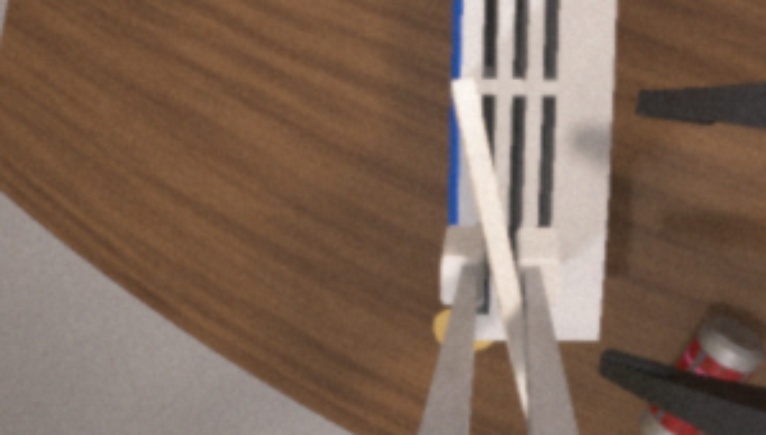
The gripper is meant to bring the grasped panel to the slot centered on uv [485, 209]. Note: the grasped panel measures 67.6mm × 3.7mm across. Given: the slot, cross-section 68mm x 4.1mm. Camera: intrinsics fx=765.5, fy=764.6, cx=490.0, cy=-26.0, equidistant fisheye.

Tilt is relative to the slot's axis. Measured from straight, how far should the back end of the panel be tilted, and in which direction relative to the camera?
9°, away from the camera
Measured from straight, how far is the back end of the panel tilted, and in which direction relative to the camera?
9°, toward the camera
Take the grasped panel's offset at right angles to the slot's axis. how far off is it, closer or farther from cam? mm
closer, 3 mm
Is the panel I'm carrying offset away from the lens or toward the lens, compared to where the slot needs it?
It's offset toward the lens.
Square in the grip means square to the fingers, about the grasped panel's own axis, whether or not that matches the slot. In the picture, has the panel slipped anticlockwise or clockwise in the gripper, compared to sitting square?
anticlockwise
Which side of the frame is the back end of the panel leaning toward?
Right
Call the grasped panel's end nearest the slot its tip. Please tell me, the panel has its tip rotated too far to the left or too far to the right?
Too far to the left.
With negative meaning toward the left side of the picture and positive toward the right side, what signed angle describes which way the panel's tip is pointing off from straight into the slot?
-2°
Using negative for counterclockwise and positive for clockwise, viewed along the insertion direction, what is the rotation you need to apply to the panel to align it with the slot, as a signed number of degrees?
+13°
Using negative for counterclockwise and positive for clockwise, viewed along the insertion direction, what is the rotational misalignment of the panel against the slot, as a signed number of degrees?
-13°
